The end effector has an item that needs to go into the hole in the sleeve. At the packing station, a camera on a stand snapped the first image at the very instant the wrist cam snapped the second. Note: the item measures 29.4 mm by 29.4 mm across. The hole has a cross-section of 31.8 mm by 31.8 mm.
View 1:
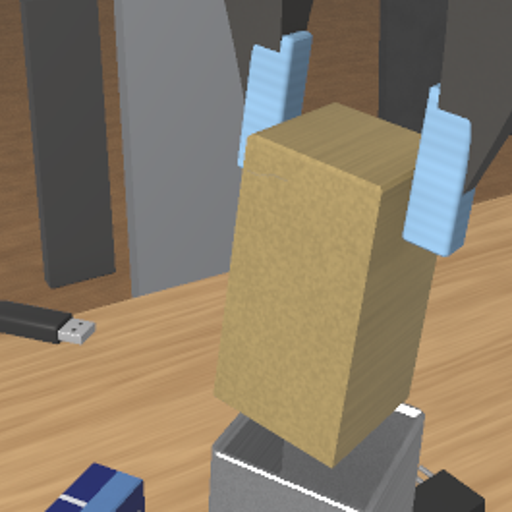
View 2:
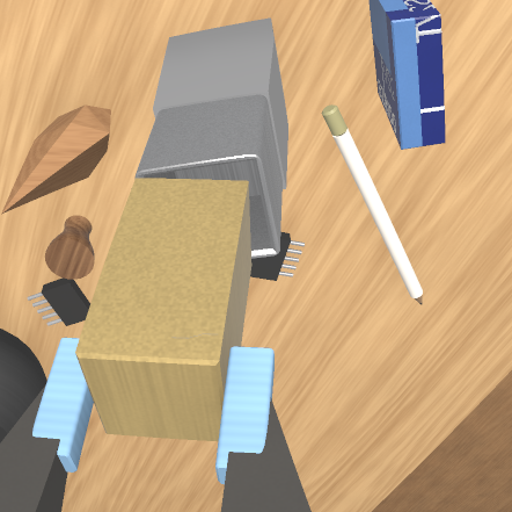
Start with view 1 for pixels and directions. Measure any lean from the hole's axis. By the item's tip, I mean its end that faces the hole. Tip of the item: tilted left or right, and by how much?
Left by 4°
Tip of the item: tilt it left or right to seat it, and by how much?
Right by 4°
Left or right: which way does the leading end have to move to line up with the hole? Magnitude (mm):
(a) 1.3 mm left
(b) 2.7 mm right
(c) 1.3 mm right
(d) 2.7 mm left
b
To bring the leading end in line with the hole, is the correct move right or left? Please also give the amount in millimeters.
2.7 mm right
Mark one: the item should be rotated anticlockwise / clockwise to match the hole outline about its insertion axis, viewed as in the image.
anticlockwise
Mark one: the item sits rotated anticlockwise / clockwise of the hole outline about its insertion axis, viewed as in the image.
clockwise
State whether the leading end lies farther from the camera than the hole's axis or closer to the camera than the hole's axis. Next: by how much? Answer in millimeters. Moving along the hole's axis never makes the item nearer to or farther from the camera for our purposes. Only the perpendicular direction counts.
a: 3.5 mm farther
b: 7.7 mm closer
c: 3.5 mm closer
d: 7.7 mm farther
b
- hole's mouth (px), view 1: [322, 429]
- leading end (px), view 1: [312, 399]
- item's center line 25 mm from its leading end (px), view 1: [329, 294]
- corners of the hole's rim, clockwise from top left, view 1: [290, 366], [414, 412], [361, 504], [222, 446]
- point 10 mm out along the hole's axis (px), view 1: [325, 390]
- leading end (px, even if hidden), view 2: [196, 221]
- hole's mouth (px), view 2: [209, 215]
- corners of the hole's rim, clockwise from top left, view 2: [142, 178], [252, 162], [272, 250], [171, 263]
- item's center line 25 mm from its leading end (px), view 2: [180, 288]
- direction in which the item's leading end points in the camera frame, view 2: [-0.02, -0.73, 0.68]
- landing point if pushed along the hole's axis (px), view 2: [201, 193]
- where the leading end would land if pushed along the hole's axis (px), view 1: [307, 452]
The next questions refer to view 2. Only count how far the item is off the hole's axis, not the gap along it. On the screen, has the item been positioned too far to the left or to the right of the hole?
It has been positioned too far to the left.
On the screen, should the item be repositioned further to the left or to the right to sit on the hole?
It should be repositioned further to the right.
